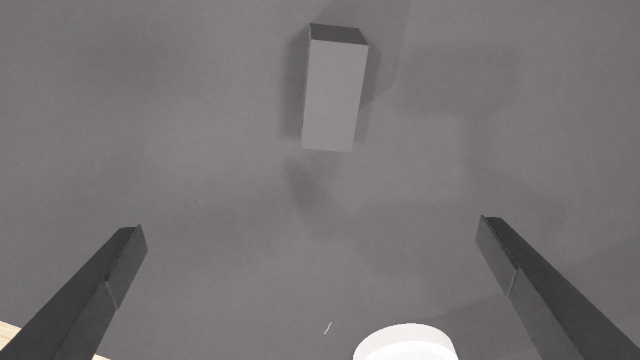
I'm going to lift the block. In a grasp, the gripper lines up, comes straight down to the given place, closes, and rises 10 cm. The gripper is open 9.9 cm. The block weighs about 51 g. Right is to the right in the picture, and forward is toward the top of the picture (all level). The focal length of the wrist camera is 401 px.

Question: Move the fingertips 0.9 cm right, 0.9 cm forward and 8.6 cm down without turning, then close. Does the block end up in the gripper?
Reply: No
